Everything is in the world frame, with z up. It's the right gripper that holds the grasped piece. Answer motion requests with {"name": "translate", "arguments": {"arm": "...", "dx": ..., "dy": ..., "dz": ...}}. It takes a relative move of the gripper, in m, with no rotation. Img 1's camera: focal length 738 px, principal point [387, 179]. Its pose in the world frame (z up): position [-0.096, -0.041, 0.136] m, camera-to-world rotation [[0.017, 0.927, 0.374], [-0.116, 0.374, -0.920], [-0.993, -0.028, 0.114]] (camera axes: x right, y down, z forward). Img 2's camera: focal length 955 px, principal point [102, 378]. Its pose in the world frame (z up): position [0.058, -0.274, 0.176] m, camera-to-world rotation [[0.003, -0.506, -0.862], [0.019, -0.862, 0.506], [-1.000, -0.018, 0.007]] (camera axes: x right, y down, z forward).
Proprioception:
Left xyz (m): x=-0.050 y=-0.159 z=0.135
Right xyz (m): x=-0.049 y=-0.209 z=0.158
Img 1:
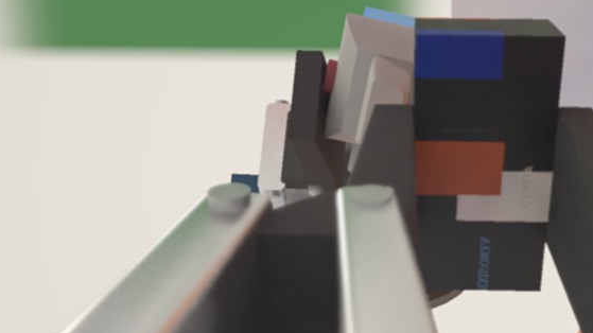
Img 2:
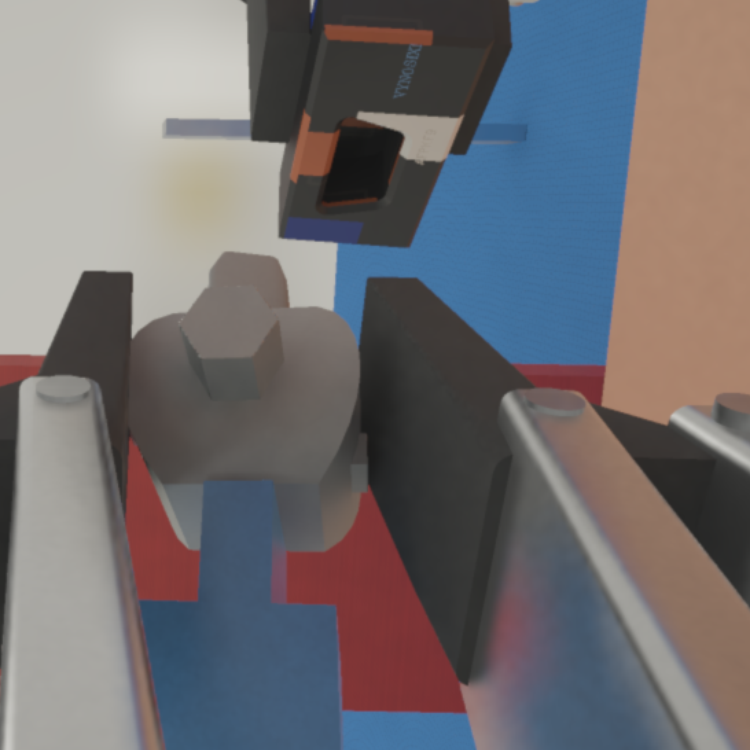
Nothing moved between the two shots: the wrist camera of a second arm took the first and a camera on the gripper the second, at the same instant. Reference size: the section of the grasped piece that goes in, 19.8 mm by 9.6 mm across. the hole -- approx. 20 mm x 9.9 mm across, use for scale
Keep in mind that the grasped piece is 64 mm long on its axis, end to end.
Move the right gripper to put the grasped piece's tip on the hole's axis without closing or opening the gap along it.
{"name": "translate", "arguments": {"arm": "right", "dx": -0.007, "dy": -0.002, "dz": -0.017}}
